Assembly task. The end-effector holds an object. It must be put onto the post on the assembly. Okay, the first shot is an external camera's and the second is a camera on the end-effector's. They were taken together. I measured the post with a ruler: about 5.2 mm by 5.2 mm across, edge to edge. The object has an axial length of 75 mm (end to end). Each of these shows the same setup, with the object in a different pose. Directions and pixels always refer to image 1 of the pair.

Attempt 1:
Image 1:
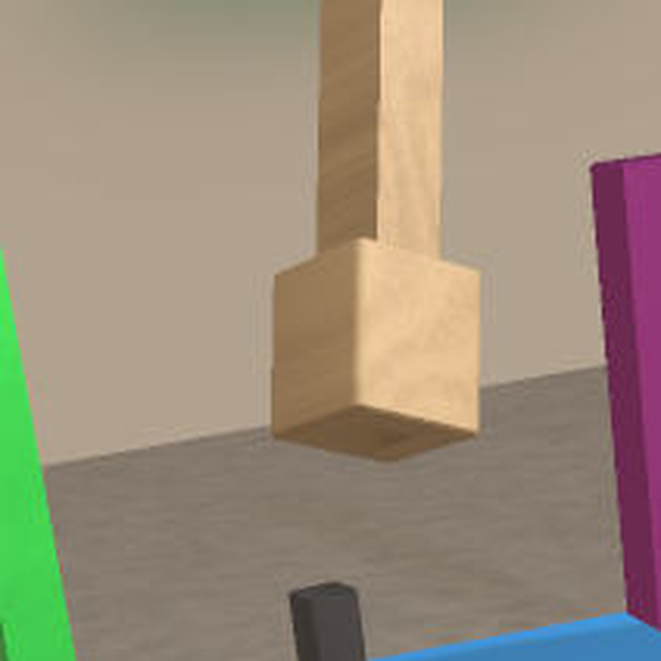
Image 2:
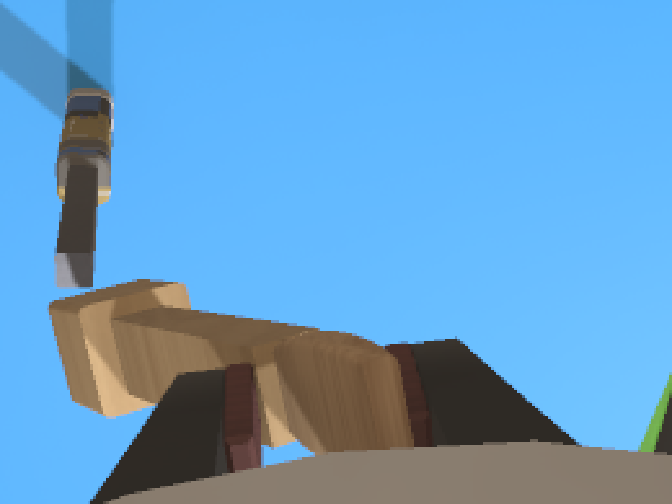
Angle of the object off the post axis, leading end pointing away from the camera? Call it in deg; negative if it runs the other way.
-24
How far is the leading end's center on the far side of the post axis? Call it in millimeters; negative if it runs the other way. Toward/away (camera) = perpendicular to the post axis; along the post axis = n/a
-2
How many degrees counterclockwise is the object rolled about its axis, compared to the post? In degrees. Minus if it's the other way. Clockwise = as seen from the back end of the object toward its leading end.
10
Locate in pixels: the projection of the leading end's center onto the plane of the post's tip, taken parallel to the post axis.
(392, 587)
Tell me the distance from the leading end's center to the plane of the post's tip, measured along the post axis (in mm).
14

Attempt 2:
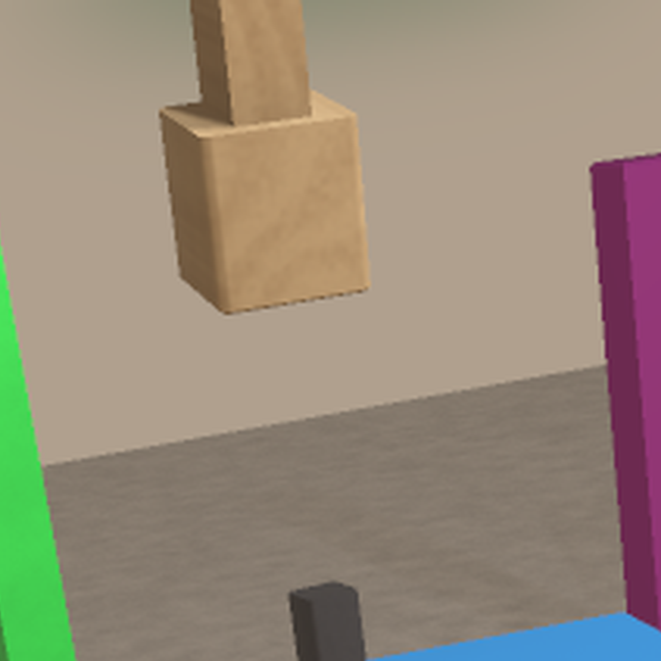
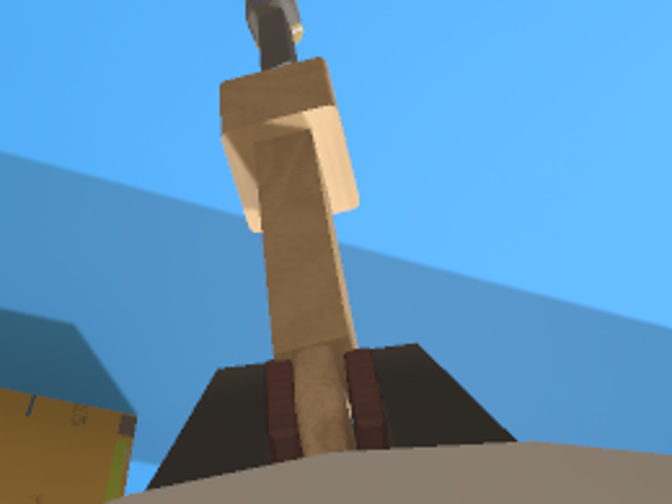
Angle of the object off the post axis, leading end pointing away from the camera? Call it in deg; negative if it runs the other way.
10
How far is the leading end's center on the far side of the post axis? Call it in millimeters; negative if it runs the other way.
2
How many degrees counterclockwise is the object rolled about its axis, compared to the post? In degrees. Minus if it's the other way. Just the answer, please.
-8
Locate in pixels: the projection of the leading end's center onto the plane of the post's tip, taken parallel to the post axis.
(315, 587)
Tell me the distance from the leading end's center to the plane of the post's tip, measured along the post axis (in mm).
28

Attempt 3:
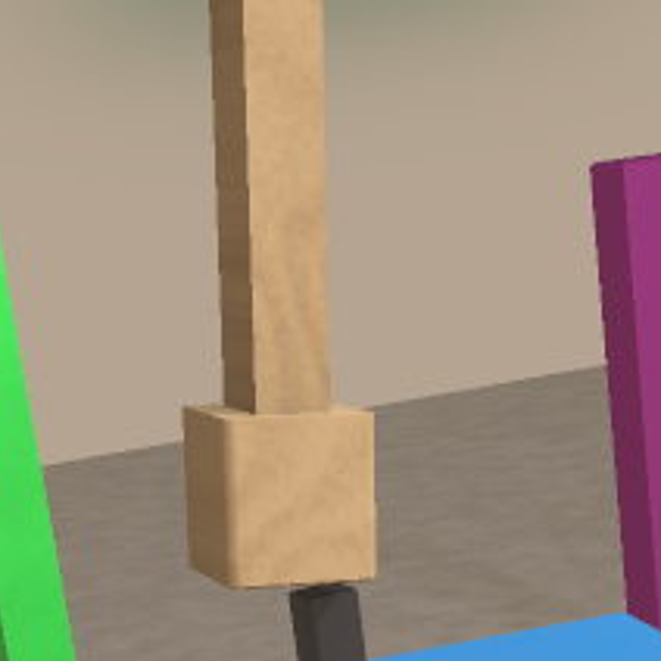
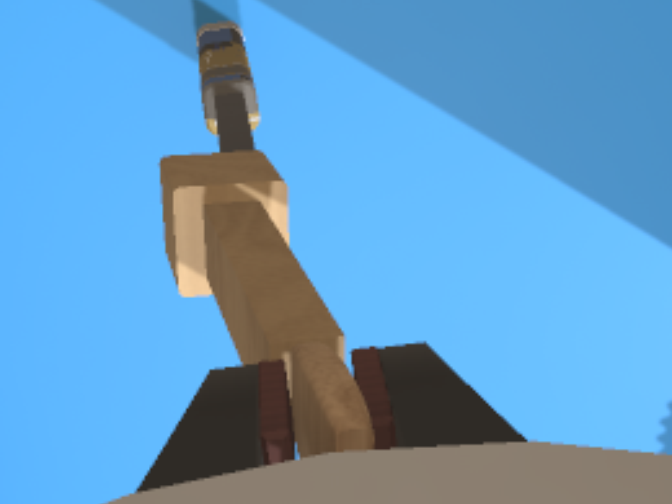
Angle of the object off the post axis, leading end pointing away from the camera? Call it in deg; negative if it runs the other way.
-3
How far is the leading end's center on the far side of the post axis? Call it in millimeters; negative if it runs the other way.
-2
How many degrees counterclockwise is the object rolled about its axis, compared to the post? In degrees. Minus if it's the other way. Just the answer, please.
-7
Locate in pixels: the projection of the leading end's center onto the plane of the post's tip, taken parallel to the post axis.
(285, 600)
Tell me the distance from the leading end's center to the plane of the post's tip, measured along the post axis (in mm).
3

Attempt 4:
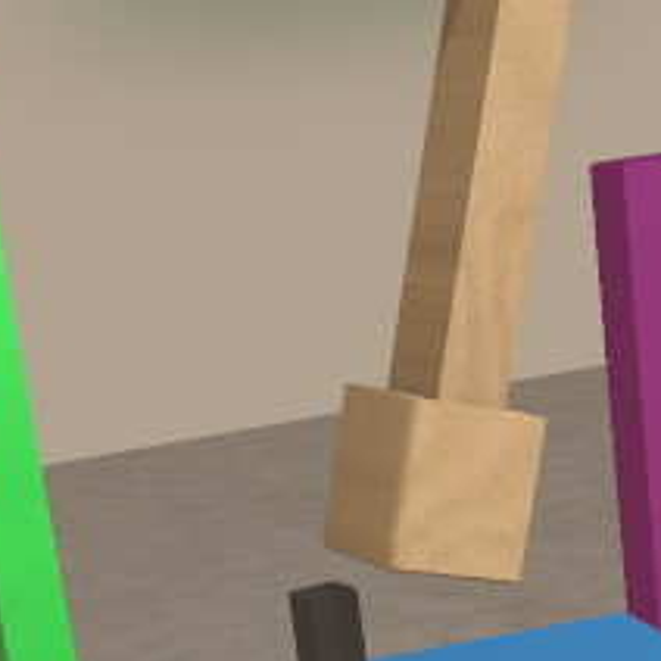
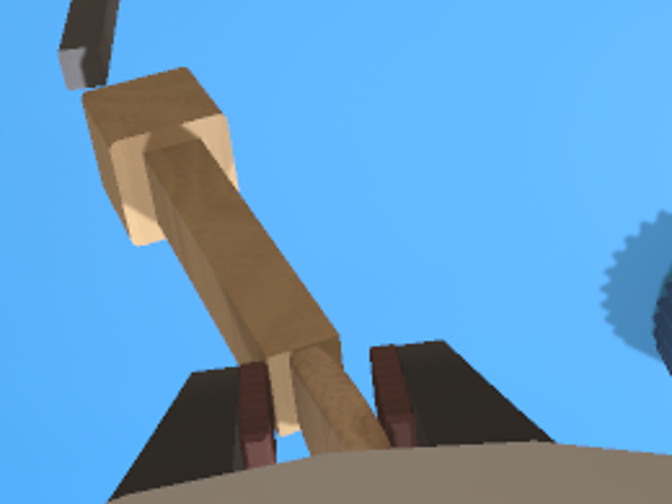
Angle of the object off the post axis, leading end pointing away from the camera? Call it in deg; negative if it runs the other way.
-6
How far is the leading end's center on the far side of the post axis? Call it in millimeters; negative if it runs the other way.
-4
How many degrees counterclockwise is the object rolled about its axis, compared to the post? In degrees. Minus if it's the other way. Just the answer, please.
0
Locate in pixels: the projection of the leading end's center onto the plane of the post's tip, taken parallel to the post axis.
(422, 589)
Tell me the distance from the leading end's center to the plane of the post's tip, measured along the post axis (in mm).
2

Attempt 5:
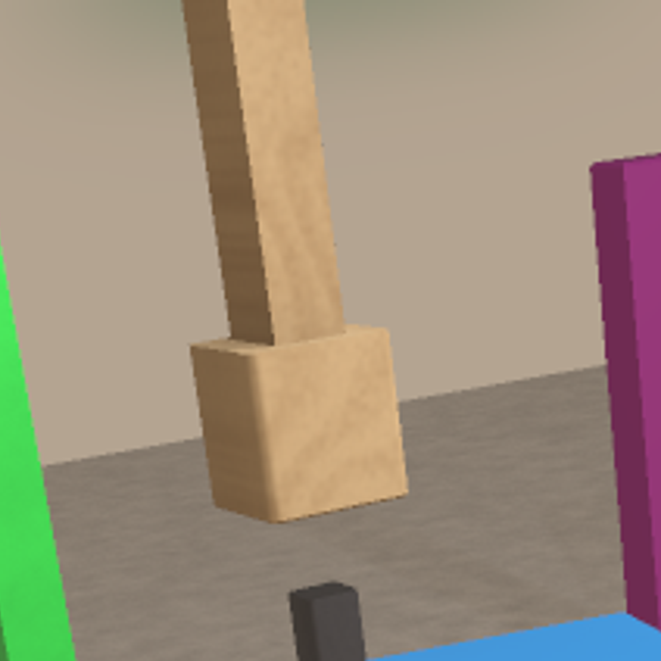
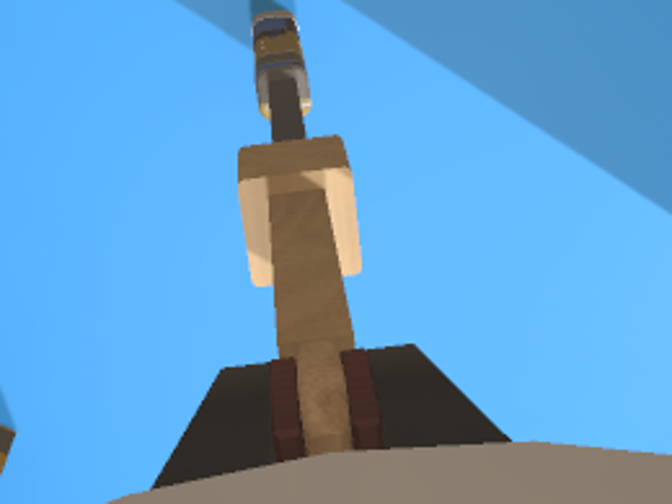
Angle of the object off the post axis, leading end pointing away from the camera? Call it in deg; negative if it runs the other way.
0
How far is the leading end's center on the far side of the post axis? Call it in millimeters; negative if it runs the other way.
0
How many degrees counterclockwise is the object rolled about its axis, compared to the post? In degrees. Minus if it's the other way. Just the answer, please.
0
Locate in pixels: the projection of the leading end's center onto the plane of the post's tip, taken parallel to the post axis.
(322, 590)
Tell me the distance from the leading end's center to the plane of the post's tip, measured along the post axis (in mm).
8
